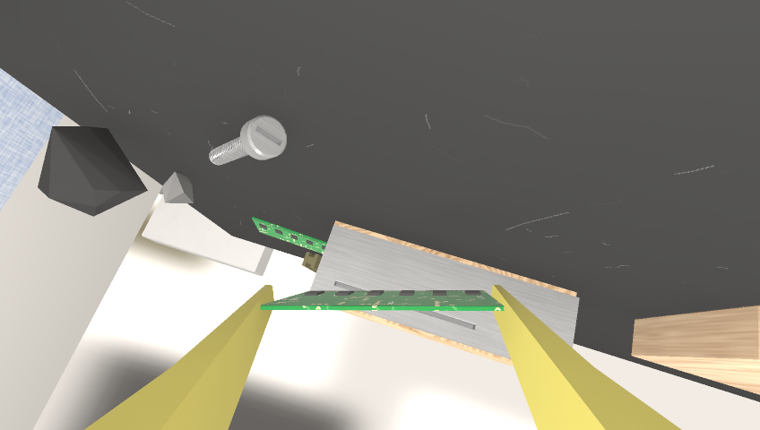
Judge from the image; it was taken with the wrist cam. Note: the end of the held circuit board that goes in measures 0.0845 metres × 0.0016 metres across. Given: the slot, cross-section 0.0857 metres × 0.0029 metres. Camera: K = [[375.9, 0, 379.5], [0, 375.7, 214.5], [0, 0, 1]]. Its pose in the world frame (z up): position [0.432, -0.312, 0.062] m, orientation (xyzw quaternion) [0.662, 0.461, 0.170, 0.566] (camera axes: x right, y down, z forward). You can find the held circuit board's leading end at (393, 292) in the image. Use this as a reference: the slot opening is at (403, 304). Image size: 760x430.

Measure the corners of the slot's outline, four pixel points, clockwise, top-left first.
(336, 280), (474, 324), (473, 329), (335, 285)

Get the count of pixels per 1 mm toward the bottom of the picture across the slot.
1.7

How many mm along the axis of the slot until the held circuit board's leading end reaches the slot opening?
Unclear when looking along the axis: probably 36 to 59 mm. A side view would settle it.

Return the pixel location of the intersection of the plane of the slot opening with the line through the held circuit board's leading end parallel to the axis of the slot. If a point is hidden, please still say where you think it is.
(391, 301)

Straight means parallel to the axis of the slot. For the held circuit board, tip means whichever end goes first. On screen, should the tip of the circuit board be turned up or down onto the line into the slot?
down

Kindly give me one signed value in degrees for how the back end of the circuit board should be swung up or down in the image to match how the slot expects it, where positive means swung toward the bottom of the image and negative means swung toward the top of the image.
-13°

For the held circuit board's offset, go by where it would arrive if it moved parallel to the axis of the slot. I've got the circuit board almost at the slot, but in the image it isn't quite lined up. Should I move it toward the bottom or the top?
bottom

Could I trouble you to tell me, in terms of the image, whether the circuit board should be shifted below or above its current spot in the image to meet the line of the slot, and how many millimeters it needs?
Below, 2 mm

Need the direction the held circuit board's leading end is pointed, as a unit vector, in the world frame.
[0.85, -0.46, -0.25]

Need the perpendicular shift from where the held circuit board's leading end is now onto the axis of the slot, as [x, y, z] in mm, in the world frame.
[3.9, 6.2, -0.2]

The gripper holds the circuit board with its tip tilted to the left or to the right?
The tip is tilted to the right.

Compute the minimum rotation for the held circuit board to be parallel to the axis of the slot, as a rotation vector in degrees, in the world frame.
[-8, -12, -4]

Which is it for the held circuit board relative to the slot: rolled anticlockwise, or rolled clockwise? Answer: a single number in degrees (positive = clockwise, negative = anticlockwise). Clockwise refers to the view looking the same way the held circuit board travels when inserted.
-17

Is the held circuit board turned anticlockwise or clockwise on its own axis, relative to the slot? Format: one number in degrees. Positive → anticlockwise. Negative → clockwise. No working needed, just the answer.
17

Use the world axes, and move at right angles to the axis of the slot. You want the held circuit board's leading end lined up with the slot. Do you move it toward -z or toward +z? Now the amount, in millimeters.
0 mm
